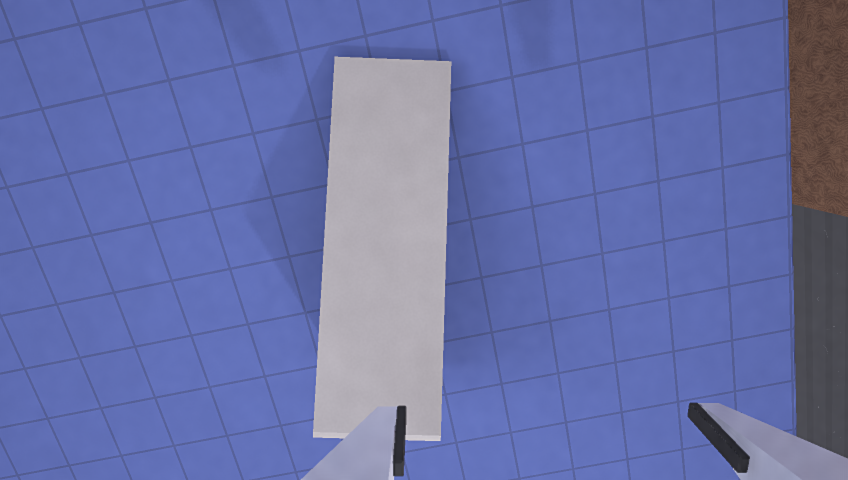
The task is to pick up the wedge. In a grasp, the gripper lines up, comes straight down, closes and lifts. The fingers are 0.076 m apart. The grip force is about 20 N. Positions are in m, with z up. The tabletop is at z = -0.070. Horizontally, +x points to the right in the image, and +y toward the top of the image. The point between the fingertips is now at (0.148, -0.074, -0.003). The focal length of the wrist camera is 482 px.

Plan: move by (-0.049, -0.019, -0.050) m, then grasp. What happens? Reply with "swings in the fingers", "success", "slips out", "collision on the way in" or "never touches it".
success

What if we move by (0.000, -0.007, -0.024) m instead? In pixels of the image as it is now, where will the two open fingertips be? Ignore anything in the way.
(408, 387) and (644, 384)

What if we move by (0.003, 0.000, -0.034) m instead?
(419, 352) and (644, 350)
